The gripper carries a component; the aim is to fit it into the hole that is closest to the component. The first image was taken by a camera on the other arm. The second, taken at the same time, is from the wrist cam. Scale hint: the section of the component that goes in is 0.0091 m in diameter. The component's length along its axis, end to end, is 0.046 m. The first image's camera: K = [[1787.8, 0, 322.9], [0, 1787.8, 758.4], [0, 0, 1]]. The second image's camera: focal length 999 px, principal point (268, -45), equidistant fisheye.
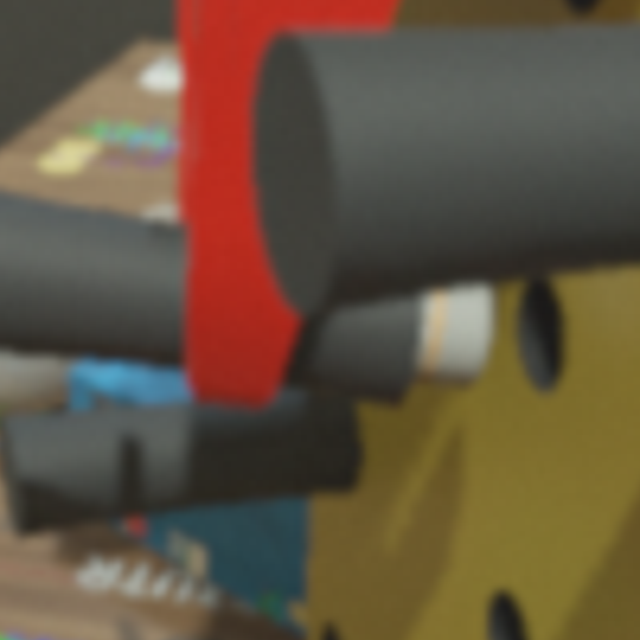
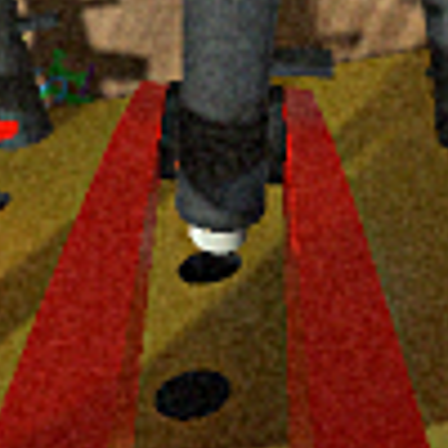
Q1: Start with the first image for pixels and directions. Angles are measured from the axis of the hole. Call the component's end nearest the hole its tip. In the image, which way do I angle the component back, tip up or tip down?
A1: Tip up
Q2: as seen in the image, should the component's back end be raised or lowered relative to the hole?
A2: it should be lowered.
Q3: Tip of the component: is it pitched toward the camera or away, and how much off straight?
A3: Toward, 9°
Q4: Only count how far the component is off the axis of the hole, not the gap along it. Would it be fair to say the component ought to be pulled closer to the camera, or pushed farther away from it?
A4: pulled
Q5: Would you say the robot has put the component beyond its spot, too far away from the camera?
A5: Yes
